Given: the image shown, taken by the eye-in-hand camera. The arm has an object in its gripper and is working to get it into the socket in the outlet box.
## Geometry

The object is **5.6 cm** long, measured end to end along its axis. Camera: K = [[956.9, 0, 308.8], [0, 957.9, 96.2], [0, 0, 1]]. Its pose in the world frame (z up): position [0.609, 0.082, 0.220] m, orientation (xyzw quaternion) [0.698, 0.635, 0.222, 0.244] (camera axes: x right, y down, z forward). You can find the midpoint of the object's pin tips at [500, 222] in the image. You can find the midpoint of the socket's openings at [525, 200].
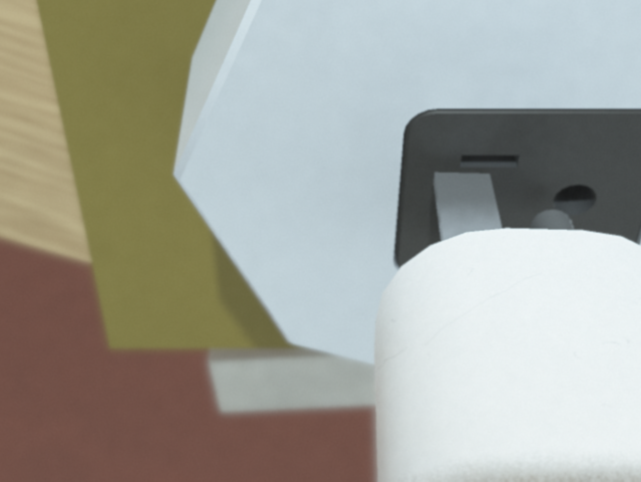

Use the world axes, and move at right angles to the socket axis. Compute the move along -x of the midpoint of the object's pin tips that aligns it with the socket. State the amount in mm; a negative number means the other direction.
0

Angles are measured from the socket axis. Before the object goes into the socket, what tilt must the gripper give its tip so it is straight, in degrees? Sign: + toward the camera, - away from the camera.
+10°

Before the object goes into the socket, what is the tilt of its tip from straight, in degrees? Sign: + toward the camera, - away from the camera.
-10°

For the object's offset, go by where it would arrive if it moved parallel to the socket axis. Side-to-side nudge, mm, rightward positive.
4 mm

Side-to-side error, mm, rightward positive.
-4 mm

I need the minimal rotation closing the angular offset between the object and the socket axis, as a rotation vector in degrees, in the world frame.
[-1, 10, 0]

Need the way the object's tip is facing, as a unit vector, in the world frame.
[0.17, 0.02, -0.99]

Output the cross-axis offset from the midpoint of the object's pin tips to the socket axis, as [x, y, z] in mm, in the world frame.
[-0.5, 3.5, 0.0]
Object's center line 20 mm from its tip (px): [527, 341]
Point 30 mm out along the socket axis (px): [581, 421]
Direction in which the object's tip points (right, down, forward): [0.04, -0.49, 0.87]
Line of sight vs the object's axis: 37°
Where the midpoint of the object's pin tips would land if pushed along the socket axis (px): [496, 204]
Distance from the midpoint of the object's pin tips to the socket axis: 4 mm
